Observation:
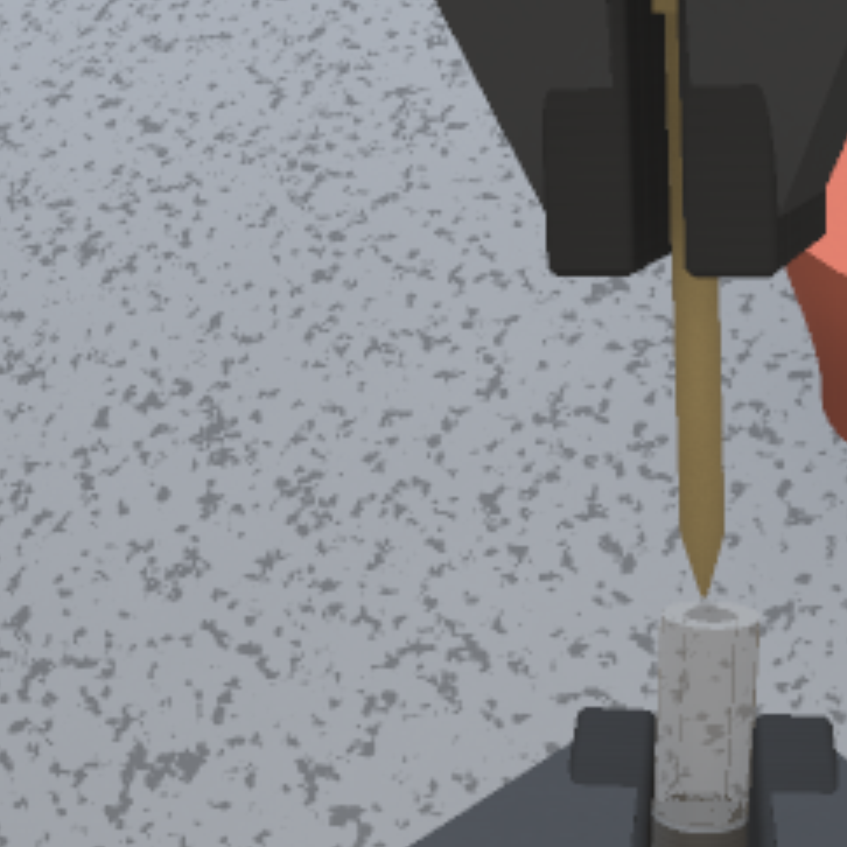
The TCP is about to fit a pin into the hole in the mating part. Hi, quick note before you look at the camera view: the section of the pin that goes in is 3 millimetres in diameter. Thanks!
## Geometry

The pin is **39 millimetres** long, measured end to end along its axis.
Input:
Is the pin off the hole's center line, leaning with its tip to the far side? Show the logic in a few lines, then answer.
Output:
If it were straight, the pin would be seen about 74° from end-on
It's seen about 70° from end-on
Its tail end leans 74 - 70 = 4° to the near side, so its tip points to the far side
Answer: Yes
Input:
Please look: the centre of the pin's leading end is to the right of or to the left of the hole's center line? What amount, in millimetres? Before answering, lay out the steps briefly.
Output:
Tip at (704, 596), hole at (710, 614)
Gap along the axis ≈ 1.6 mm
Pushed straight in, it lands at (702, 619)
Its miss has a component of 7.5 px left
Scale that way ≈ 14.87 px/mm
Offset = 7.5 / 14.87 = 0.5 mm
Answer: Left, 0.5 mm
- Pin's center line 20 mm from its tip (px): (696, 299)
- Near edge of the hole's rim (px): (710, 622)
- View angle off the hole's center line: 74°
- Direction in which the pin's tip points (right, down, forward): [0.03, 0.96, 0.26]
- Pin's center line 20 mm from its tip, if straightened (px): (717, 296)
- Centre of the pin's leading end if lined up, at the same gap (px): (711, 592)
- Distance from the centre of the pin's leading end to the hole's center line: 1.3 mm
